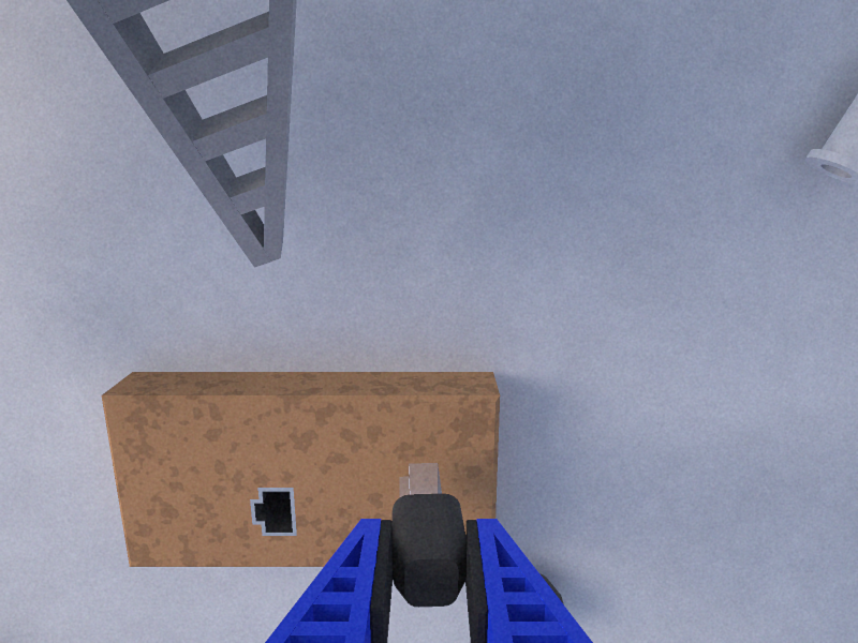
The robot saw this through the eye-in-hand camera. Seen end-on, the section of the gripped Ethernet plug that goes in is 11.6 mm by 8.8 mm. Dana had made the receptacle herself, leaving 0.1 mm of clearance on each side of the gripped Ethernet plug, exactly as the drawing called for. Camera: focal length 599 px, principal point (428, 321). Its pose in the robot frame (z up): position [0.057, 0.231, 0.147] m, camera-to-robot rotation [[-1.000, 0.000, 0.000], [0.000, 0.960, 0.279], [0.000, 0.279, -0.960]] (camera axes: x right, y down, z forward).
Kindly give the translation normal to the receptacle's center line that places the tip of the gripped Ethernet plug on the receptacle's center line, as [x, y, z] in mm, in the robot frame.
[36.3, 12.3, 0.0]

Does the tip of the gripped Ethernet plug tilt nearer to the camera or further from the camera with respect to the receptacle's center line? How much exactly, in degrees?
1 degree further

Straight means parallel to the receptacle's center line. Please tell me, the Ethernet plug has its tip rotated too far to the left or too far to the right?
Too far to the left.

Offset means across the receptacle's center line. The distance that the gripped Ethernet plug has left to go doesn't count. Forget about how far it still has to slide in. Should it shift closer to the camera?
No

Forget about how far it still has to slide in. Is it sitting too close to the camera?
Yes

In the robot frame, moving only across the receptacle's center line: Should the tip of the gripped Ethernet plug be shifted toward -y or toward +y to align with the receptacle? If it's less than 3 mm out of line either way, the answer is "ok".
+y

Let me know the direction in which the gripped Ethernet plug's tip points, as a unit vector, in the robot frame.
[0.05, 0.00, -1.00]

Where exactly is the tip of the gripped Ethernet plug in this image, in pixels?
(423, 485)

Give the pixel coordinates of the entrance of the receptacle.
(277, 512)

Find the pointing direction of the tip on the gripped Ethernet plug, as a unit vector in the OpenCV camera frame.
[-0.05, -0.28, 0.96]

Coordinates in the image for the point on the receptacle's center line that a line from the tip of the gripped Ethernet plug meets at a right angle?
(269, 531)

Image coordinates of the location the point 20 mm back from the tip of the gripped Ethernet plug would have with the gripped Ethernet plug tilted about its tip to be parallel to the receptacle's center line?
(422, 539)

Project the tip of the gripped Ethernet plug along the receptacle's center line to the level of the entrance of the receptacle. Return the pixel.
(423, 467)
